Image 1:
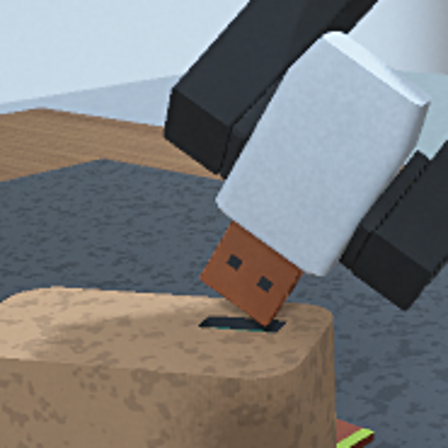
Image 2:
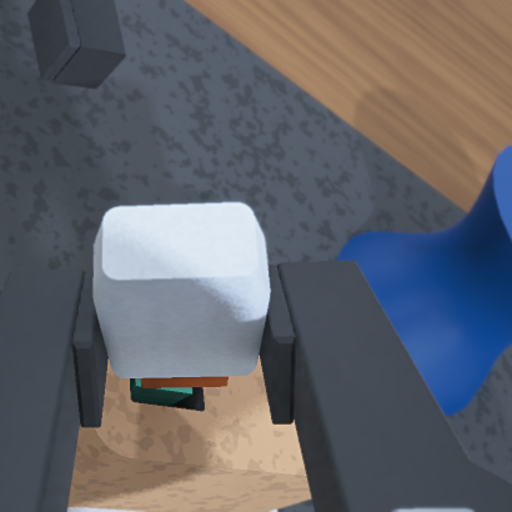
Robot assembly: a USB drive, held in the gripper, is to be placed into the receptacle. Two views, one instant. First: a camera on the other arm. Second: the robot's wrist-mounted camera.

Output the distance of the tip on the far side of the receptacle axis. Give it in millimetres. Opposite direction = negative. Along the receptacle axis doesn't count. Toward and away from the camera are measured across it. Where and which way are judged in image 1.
-1

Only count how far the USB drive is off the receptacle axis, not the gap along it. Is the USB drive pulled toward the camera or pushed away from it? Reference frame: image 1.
pulled

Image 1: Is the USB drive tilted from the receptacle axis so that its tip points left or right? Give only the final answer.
left

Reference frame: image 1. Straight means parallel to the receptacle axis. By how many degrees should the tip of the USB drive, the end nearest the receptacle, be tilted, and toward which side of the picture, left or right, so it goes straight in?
31° to the right

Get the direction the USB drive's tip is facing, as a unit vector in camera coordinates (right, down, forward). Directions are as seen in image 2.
[0.08, 0.55, 0.83]

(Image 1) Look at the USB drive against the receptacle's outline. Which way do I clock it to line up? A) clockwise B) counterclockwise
B

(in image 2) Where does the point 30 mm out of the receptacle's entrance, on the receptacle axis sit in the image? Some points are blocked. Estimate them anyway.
(302, 312)

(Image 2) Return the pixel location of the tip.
(183, 372)

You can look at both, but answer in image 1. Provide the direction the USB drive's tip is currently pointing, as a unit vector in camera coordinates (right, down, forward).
[-0.50, 0.71, 0.49]

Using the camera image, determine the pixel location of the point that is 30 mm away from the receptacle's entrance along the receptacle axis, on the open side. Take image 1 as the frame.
(228, 118)

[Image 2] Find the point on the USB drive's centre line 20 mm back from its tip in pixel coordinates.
(181, 316)

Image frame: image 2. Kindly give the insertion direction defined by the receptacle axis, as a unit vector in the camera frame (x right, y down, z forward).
[-0.48, 0.49, 0.72]

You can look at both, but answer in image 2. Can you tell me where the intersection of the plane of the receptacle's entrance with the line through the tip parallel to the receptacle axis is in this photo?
(167, 381)

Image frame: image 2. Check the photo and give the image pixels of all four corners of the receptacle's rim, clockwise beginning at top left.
(129, 367), (202, 378), (205, 411), (130, 401)

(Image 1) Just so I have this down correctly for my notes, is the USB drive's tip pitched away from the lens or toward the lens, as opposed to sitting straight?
Away

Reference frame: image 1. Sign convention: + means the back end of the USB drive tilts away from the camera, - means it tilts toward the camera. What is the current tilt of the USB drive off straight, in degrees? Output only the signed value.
-14

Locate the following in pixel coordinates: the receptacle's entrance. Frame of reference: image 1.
(242, 324)

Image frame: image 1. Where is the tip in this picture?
(237, 298)

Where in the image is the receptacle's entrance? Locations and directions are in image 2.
(167, 389)

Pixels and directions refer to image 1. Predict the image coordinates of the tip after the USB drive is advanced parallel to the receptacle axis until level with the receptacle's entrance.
(239, 326)

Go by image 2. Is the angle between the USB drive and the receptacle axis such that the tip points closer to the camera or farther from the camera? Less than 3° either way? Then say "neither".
farther

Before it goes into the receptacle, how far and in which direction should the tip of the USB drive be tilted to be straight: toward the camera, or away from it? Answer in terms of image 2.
29° toward the camera
